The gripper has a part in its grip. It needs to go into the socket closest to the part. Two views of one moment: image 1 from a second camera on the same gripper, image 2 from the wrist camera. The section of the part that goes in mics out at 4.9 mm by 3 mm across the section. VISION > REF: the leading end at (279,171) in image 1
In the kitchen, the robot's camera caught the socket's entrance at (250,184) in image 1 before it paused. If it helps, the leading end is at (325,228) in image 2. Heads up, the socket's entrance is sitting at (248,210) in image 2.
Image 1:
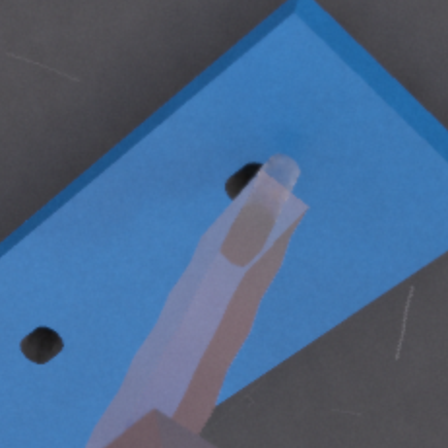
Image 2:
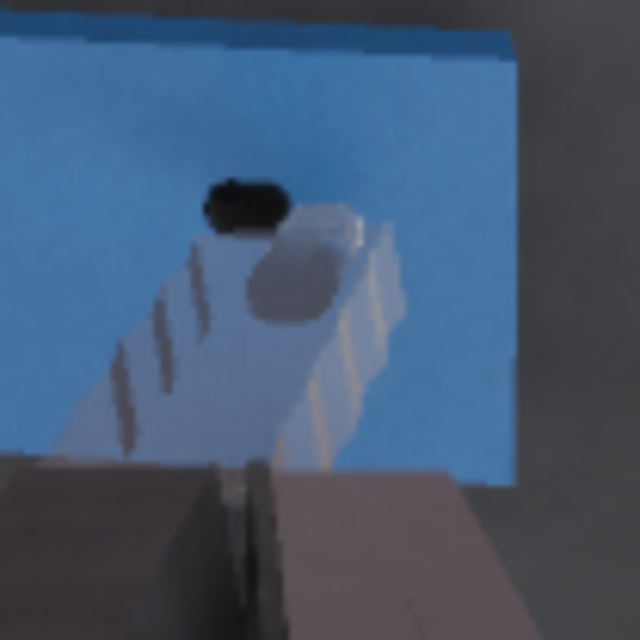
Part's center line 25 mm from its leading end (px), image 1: (166,390)
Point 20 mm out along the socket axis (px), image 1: (204,335)
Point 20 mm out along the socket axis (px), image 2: (233,381)
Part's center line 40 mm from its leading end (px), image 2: (116,594)
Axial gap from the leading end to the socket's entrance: 2 mm
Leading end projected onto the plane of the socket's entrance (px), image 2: (325,211)
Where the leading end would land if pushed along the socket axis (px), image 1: (283,157)
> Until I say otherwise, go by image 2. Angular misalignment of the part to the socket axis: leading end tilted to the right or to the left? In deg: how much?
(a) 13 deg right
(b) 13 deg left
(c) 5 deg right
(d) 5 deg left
a
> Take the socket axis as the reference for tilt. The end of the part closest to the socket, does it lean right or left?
It leans right.
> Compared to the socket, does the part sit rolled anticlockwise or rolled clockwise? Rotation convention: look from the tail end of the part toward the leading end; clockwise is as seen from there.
Anticlockwise
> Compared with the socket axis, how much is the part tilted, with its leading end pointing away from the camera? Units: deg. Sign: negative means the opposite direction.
2
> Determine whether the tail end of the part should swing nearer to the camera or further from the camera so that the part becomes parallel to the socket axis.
Further
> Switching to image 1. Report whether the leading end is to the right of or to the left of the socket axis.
Right
